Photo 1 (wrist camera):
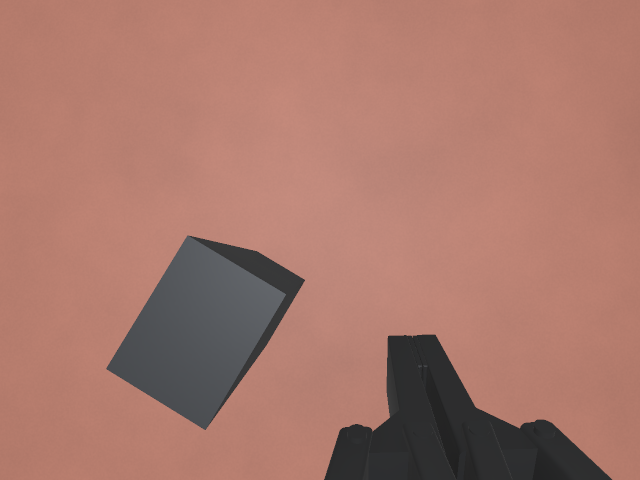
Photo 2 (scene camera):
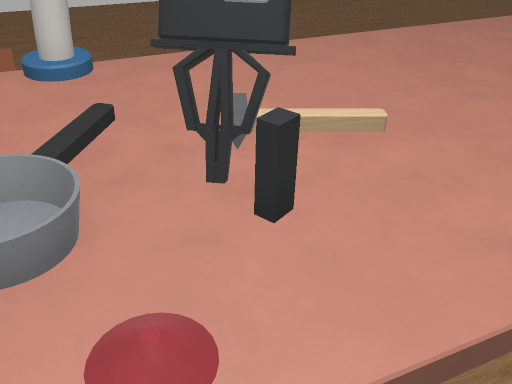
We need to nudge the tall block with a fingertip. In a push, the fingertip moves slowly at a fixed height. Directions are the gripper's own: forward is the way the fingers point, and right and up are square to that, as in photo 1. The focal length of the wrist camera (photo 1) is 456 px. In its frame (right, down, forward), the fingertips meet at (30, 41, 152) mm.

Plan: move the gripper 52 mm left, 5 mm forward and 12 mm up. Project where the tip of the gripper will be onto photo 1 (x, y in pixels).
(255, 327)

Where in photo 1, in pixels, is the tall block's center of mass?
(240, 308)

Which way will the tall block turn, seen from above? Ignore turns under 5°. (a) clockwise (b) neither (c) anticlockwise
a

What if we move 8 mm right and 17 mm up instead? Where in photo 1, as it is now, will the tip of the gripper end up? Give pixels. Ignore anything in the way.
(437, 319)

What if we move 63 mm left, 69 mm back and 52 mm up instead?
(99, 360)

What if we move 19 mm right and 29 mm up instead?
(475, 283)

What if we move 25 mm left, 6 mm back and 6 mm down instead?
(335, 392)
